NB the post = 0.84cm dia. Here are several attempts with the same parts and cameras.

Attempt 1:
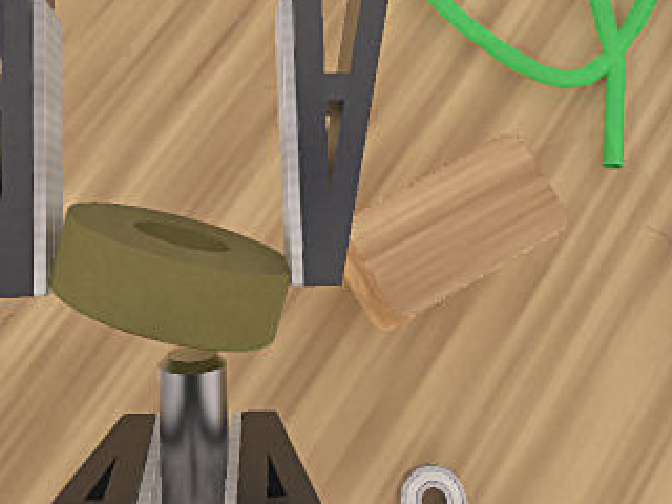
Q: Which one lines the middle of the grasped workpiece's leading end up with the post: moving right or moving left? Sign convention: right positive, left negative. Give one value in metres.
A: 0.003
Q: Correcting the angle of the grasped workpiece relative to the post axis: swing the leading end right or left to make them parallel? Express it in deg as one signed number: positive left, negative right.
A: -17
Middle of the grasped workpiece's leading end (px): (162, 307)
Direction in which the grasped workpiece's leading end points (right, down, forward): [-0.26, 0.96, 0.02]

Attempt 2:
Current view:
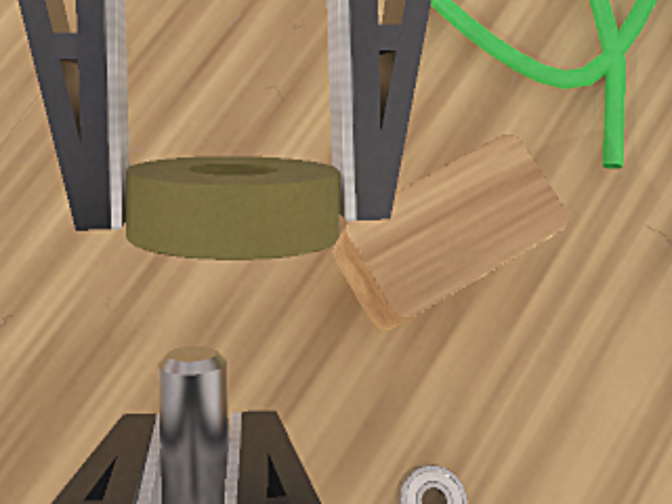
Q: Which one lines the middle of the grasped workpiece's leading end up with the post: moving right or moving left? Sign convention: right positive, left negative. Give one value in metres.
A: -0.006
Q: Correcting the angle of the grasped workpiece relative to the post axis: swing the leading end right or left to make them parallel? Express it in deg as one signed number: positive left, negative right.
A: -2
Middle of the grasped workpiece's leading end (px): (232, 236)
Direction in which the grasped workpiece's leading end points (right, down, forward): [-0.01, 1.00, 0.05]

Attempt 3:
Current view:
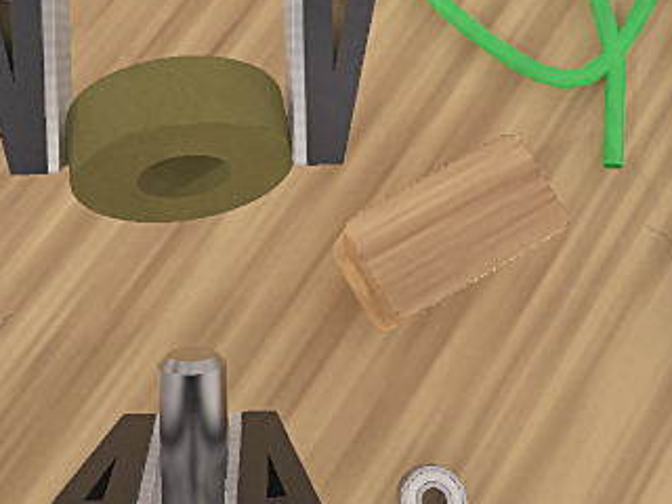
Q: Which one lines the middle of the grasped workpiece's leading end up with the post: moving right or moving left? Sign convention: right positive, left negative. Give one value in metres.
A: 0.000
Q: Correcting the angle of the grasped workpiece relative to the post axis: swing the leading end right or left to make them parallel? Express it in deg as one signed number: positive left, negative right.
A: 5
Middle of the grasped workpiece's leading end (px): (184, 177)
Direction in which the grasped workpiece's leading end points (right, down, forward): [0.16, 0.85, -0.50]

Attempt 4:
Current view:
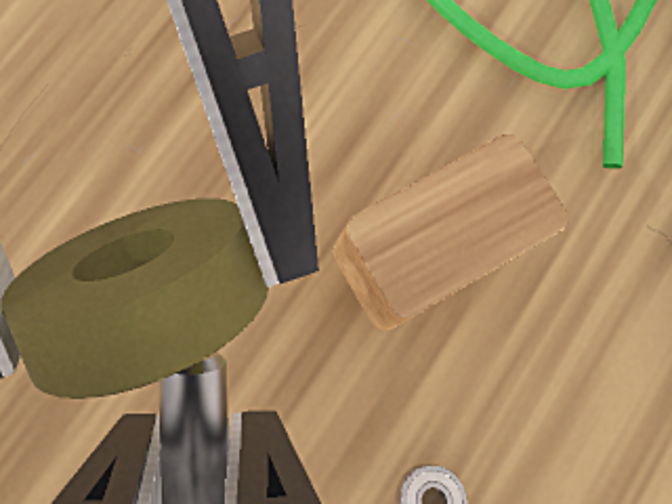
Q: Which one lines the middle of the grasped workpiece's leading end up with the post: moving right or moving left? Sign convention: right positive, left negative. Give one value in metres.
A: 0.005
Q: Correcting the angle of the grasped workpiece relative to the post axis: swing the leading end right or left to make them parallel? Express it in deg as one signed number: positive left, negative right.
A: 17
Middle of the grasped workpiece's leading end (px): (150, 325)
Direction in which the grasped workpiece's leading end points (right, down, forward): [0.31, 0.93, 0.21]

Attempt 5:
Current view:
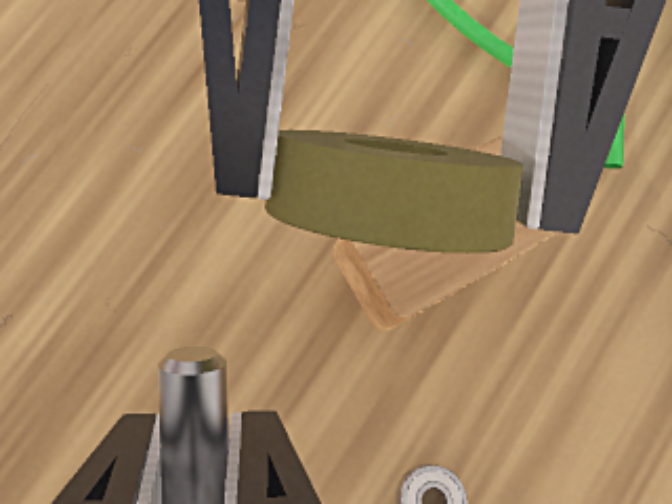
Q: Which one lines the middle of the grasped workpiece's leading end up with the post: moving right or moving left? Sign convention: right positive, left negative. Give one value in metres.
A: -0.023
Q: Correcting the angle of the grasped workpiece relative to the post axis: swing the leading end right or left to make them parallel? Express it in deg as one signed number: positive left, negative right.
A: -8
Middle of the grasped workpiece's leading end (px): (387, 225)
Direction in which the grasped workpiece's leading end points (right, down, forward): [-0.12, 0.99, 0.04]

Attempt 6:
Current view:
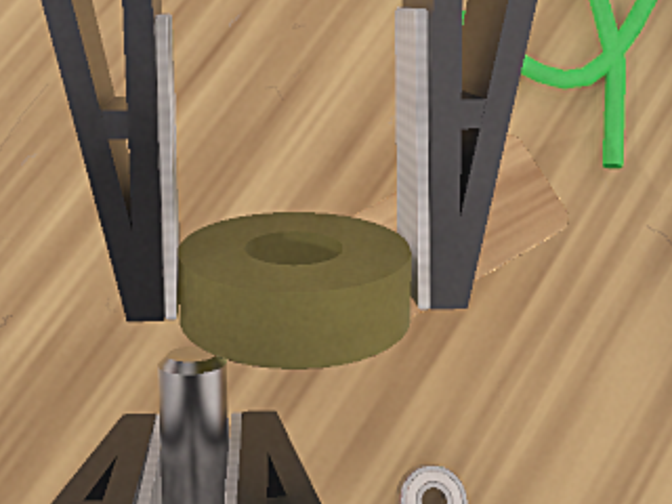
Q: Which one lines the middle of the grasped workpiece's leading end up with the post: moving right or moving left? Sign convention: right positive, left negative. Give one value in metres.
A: -0.013
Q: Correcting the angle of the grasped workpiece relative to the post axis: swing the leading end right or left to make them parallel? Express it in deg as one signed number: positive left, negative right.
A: -1
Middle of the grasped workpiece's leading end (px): (294, 317)
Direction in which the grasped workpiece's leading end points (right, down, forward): [0.01, 0.98, 0.18]

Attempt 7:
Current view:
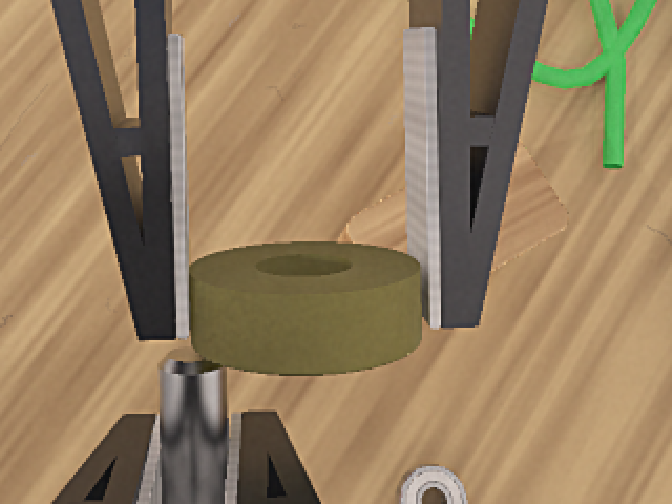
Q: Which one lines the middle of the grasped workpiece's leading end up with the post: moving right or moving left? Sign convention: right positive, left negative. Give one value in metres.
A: -0.014
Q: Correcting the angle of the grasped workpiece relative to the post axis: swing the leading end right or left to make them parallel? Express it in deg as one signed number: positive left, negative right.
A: 0
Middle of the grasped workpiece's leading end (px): (305, 337)
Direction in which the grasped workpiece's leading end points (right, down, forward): [0.03, 1.00, 0.05]

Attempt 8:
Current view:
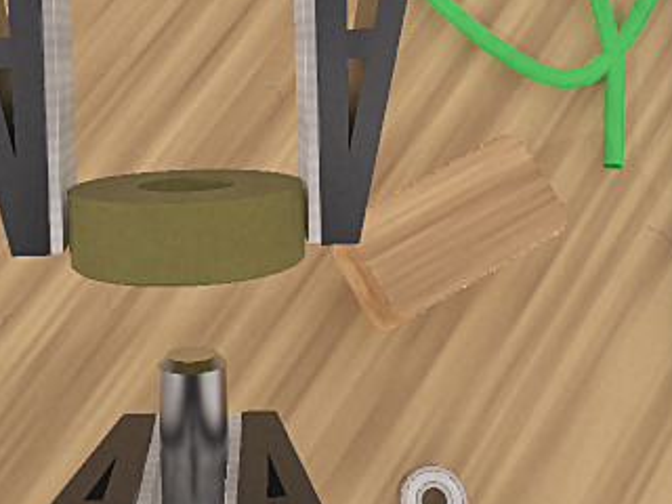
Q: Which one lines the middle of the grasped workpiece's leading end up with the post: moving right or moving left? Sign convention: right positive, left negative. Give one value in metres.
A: 0.000
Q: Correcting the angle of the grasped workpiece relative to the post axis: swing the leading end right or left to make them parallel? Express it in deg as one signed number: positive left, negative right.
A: 0
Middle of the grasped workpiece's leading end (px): (189, 258)
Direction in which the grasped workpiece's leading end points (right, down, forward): [0.03, 1.00, 0.05]
